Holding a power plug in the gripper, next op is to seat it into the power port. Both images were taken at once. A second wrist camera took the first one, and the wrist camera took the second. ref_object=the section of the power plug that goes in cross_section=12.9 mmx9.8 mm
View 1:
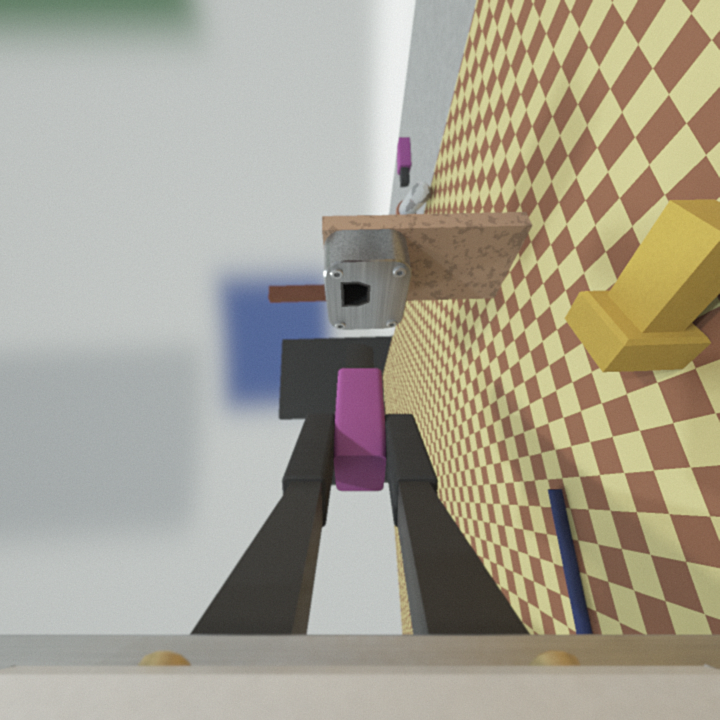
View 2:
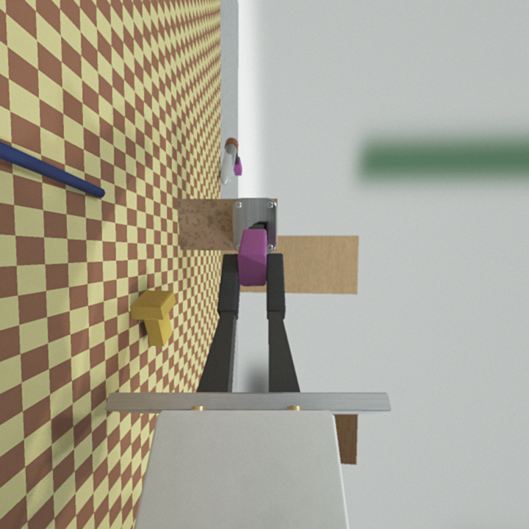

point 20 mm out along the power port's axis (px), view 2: (258, 233)
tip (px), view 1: (360, 356)
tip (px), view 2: (256, 233)
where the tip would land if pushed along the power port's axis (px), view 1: (356, 295)
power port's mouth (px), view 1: (355, 294)
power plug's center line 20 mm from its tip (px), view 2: (254, 245)
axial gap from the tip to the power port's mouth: 0.031 m
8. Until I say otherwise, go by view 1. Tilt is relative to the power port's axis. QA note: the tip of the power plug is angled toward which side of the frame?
Right
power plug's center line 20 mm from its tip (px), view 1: (360, 394)
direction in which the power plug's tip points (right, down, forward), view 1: [0.00, -0.66, 0.75]
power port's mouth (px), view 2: (260, 230)
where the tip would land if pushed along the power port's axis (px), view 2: (260, 229)
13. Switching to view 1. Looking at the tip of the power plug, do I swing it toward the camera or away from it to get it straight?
Toward
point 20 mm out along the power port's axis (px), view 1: (357, 332)
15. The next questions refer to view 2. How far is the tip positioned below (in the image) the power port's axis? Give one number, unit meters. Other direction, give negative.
-0.001
